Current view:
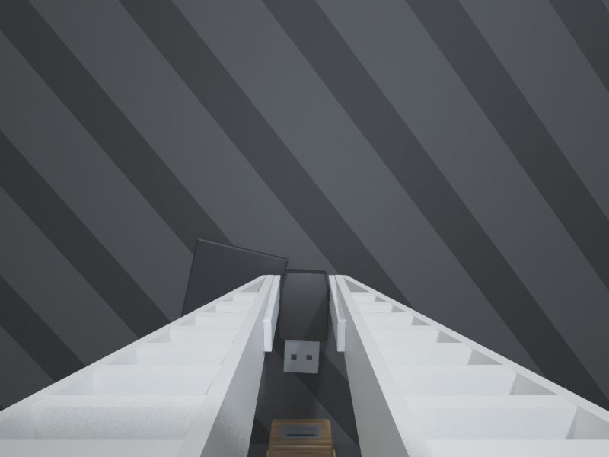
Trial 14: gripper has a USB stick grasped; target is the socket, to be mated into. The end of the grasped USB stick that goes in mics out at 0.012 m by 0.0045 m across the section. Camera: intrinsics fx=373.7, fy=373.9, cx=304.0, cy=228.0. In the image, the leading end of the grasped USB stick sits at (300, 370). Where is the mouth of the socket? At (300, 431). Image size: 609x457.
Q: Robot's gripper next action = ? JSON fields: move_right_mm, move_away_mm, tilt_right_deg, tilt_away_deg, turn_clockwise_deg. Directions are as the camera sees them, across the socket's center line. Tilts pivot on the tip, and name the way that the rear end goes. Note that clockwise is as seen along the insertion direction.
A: {"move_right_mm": 0.0, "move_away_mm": -1.6, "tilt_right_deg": -3, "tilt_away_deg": -3, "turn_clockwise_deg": 0}
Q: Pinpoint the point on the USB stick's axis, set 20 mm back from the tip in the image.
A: (303, 314)
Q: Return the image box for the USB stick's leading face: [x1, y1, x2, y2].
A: [283, 366, 318, 374]
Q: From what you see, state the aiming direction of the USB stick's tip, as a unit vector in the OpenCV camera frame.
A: [-0.05, 0.99, 0.10]
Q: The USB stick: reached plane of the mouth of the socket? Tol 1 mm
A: no
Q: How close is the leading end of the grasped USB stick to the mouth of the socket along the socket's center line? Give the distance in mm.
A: 22 mm
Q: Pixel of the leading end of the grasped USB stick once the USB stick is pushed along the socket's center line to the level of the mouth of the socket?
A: (300, 428)
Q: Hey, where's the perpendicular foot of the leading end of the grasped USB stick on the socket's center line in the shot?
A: (300, 372)
